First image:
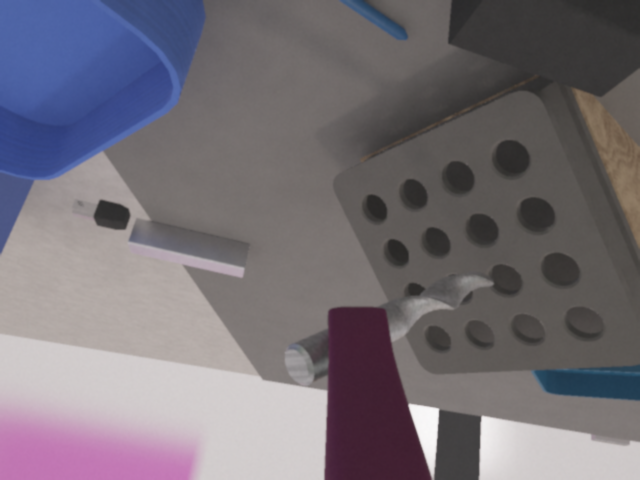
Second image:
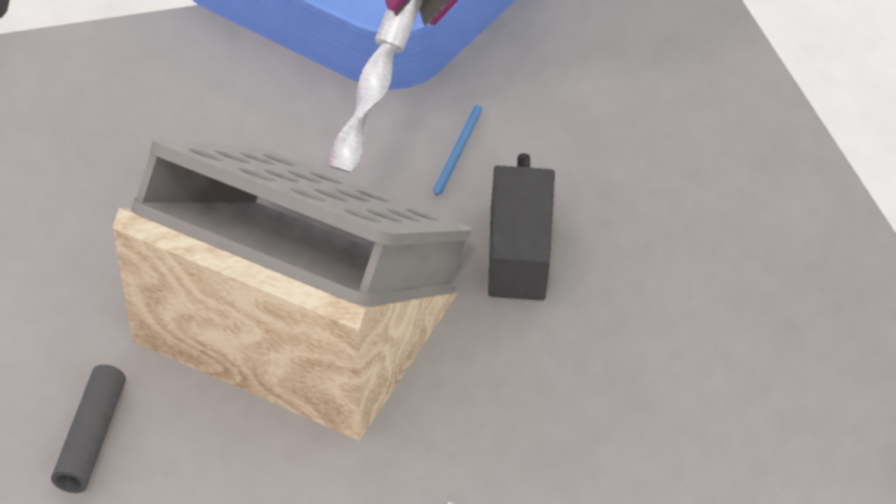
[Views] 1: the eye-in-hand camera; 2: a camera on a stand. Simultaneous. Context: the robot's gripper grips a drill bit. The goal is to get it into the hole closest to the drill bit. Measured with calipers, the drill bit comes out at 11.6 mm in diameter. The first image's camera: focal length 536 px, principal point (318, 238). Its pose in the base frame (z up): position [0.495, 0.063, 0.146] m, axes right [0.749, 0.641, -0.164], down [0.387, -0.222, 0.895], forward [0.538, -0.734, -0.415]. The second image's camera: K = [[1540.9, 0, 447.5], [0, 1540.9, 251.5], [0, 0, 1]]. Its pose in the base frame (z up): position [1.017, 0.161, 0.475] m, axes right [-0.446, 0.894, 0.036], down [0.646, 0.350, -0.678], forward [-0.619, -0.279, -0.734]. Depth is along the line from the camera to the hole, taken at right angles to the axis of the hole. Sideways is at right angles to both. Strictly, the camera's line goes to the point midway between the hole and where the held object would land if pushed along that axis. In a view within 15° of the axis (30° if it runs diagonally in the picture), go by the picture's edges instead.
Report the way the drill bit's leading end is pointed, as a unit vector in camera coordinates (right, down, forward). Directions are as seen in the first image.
[0.73, -0.20, 0.65]

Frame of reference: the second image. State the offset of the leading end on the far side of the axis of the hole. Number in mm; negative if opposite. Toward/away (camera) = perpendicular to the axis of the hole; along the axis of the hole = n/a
+7.1

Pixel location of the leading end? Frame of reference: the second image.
(340, 169)

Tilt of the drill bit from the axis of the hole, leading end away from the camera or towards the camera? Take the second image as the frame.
towards

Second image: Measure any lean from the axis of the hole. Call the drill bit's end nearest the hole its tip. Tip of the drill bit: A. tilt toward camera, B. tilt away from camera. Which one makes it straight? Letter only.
B

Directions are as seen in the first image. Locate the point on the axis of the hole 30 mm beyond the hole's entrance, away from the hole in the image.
(470, 320)

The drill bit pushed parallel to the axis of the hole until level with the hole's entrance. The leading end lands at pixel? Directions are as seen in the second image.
(331, 193)

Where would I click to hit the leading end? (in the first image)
(479, 278)

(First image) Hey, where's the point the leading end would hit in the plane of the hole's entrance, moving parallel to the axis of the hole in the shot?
(490, 267)

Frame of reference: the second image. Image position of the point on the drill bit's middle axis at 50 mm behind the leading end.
(387, 47)

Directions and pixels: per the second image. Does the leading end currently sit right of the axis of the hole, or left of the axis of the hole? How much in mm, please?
left, 0.5 mm

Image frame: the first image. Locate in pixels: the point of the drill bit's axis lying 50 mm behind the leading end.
(395, 319)

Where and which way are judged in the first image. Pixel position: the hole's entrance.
(504, 280)

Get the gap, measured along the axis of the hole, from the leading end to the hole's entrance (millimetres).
9.7 mm

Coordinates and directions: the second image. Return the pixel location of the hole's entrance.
(332, 195)

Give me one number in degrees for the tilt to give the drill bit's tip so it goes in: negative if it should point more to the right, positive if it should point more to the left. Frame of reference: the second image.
-3°

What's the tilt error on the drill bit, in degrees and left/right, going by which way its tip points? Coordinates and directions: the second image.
3° left
